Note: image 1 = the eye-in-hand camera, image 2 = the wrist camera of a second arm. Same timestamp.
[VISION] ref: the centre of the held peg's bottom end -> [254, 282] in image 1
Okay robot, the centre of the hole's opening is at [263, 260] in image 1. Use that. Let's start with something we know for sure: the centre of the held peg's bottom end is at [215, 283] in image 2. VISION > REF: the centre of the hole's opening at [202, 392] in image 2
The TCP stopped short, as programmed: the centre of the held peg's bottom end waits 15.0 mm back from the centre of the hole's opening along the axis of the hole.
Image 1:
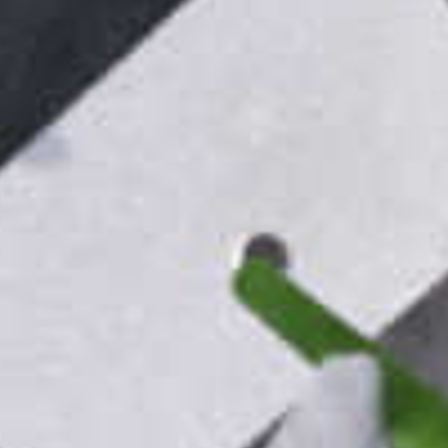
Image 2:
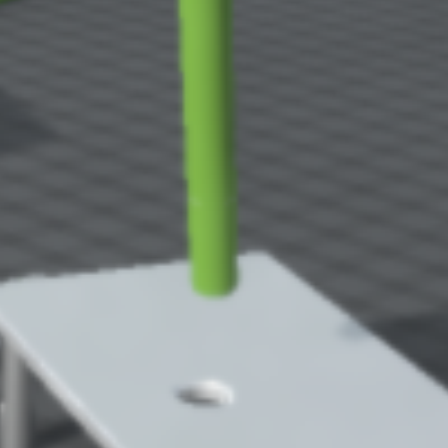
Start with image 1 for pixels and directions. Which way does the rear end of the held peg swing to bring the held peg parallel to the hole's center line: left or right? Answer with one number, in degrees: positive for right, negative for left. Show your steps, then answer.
Tip at [254, 282]
50 mm back along its center line: [397, 399]
If it were straight, that would be at [215, 414]
The difference has a component of 180.3 px right
At about 10.96 px/mm, that's 180.3 / 10.96 = 16.5 mm
Its rear end leans asin(16.5 / 50) = 19° that way, so its tip points left
So: -19
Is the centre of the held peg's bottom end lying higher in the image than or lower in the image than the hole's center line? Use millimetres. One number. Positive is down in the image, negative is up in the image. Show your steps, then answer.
Tip at [254, 282], hole at [263, 260]
Gap along the axis ≈ 15.0 mm
Pushed straight in, it lands at [262, 254]
Its miss has a component of 5.8 px up in the image
Scale that way ≈ 7.87 px/mm
Offset = 5.8 / 7.87 = 0.7 mm
So: -0.7
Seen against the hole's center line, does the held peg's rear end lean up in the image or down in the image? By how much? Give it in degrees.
1 degree up
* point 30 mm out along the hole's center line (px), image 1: [244, 322]
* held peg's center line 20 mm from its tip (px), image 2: [210, 153]
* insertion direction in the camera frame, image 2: [-0.04, 0.95, 0.32]
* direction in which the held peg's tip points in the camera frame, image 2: [0.05, 0.80, 0.60]
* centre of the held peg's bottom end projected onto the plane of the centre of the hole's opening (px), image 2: [208, 393]
